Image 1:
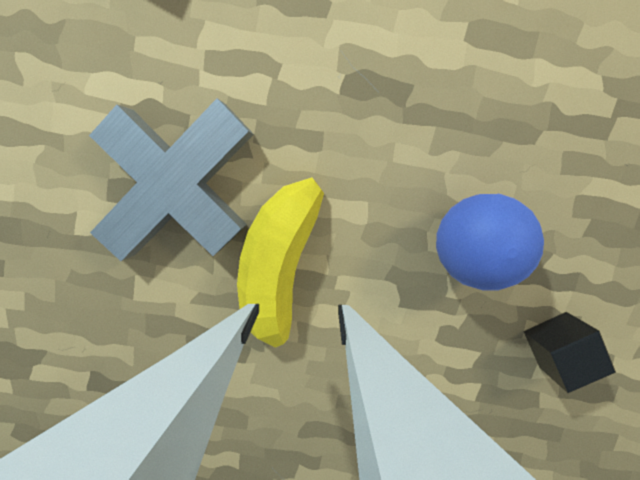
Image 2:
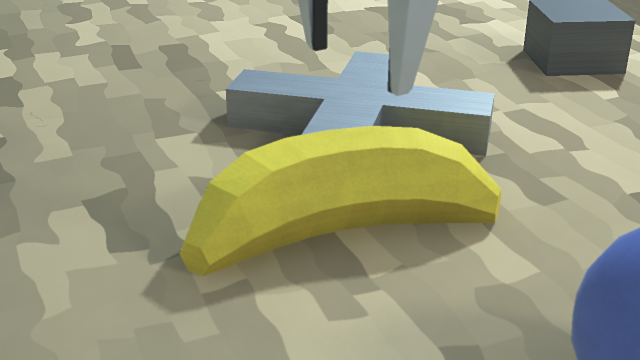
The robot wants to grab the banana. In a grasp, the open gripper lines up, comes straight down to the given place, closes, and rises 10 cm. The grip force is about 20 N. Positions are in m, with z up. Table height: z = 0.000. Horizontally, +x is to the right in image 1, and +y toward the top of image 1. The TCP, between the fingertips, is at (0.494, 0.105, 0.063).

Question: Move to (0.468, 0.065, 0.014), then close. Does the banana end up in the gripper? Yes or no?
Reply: No

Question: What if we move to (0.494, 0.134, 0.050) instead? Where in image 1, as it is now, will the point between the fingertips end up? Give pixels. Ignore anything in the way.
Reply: (299, 243)

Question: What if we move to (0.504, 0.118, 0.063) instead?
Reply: (321, 283)

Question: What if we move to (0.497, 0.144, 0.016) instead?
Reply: (309, 214)

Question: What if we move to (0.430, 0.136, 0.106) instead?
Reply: (99, 271)

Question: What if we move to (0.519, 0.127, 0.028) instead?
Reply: (346, 247)

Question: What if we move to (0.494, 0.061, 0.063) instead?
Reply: (299, 393)

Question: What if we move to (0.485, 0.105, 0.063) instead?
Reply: (279, 308)
